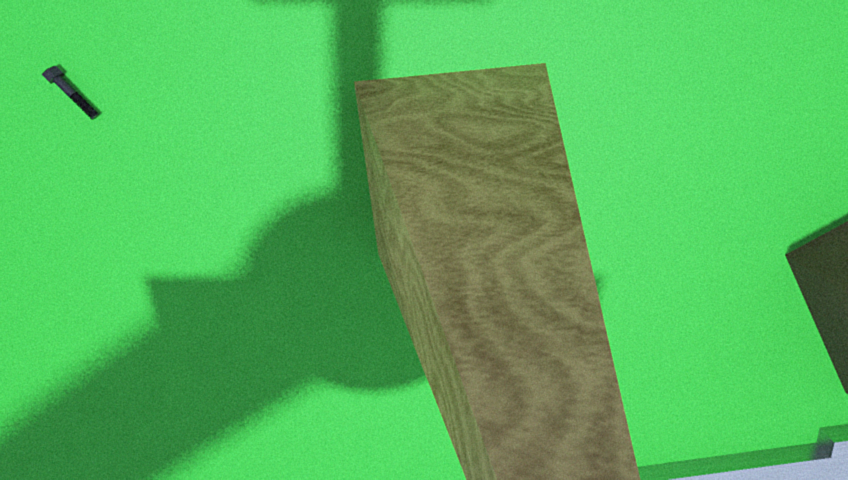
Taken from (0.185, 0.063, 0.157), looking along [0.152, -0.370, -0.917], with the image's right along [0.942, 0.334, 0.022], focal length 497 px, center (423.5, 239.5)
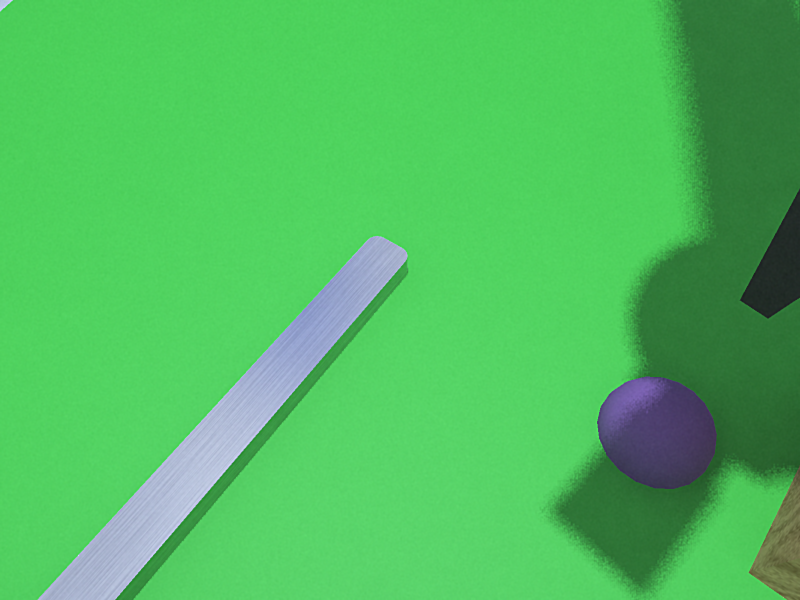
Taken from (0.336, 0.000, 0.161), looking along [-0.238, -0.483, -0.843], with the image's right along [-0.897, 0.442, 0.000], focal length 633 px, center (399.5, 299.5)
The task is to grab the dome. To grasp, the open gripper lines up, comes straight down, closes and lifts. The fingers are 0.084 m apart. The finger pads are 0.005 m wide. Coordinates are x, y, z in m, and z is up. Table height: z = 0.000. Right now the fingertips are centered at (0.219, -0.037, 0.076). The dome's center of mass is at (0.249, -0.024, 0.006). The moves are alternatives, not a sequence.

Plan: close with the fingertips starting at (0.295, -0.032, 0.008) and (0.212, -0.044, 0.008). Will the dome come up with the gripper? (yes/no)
no

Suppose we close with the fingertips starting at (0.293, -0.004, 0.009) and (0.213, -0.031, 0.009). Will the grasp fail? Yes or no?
Yes
